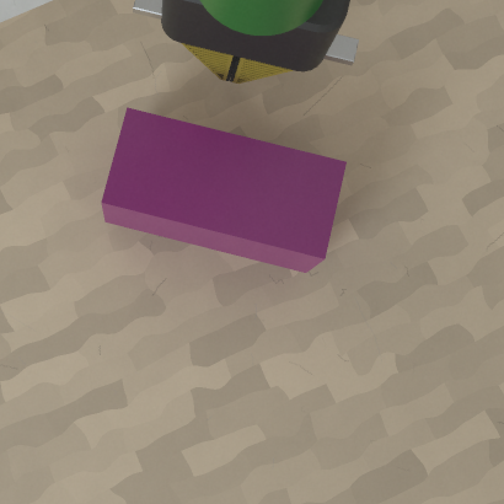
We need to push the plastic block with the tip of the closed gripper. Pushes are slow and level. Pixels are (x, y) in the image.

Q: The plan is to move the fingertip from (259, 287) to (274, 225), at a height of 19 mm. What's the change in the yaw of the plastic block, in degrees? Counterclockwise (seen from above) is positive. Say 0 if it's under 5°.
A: 19
